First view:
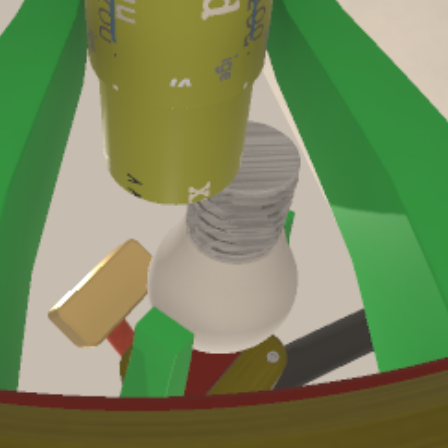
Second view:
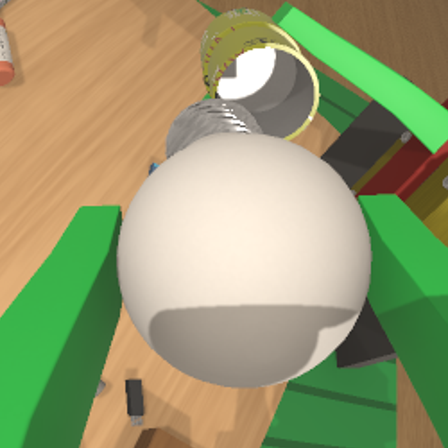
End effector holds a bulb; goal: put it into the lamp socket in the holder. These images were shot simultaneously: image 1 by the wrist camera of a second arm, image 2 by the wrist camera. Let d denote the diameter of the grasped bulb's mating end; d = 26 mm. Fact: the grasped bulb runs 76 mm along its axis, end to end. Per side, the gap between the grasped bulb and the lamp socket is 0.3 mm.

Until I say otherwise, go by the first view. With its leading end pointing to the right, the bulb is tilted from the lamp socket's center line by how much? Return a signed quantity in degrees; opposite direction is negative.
1
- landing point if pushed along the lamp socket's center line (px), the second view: [212, 133]
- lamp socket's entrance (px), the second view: [266, 96]
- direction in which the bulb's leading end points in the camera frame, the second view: [-0.07, -0.50, 0.86]
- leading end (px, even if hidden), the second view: [213, 142]
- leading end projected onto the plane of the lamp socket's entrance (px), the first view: [251, 134]
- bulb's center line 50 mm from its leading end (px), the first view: [224, 273]
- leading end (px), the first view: [247, 154]
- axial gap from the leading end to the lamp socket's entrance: 7 mm
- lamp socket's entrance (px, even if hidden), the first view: [173, 151]
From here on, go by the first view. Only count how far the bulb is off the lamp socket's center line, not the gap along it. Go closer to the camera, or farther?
Closer.
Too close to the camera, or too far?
Too far.
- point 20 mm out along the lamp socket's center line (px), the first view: [171, 207]
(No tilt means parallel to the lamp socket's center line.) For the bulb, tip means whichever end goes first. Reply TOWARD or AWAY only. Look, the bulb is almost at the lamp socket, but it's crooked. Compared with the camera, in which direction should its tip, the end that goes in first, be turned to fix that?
TOWARD
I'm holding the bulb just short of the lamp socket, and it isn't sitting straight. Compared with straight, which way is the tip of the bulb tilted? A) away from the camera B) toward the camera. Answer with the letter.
A
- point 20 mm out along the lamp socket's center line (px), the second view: [278, 120]
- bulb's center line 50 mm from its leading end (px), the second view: [240, 247]
